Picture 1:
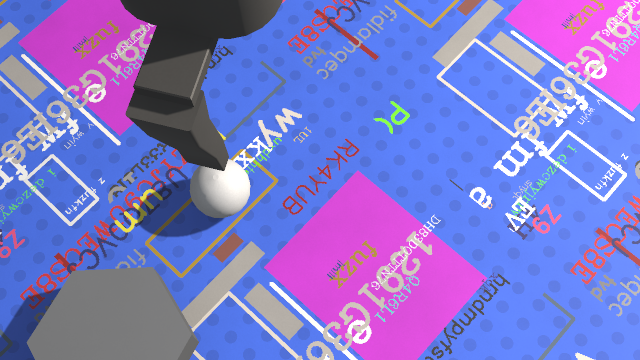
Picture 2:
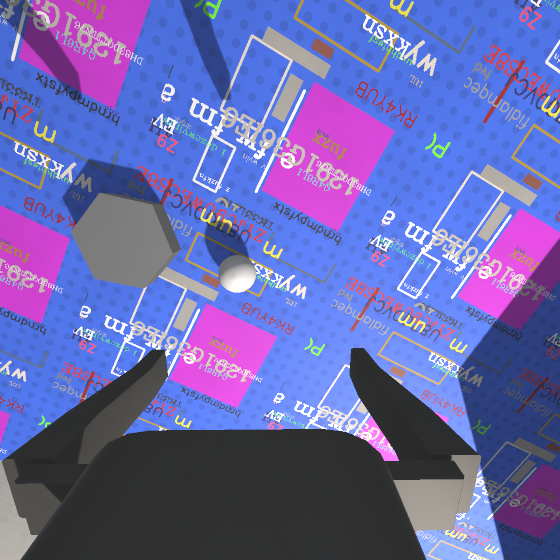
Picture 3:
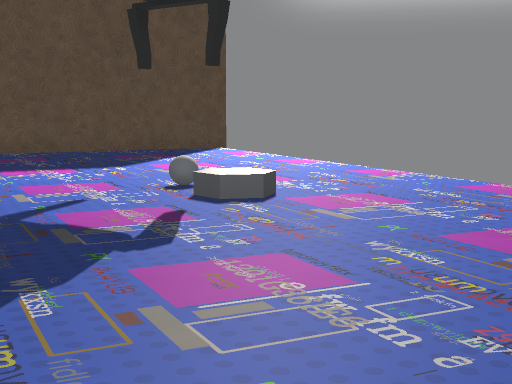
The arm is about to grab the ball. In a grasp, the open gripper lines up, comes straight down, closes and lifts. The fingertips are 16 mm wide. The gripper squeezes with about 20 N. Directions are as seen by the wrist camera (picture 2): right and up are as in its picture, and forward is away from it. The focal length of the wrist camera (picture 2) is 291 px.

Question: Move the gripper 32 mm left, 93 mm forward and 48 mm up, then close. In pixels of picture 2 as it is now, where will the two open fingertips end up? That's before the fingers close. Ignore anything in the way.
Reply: (171, 275) and (285, 275)

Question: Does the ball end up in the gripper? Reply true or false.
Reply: false

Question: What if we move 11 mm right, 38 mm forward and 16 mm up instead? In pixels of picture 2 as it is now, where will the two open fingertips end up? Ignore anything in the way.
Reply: (206, 321) and (353, 321)

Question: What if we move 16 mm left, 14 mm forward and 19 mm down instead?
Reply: (148, 390) and (316, 388)

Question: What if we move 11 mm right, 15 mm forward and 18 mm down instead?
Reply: (196, 386) and (363, 385)

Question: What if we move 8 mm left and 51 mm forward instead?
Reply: (183, 342) and (321, 341)
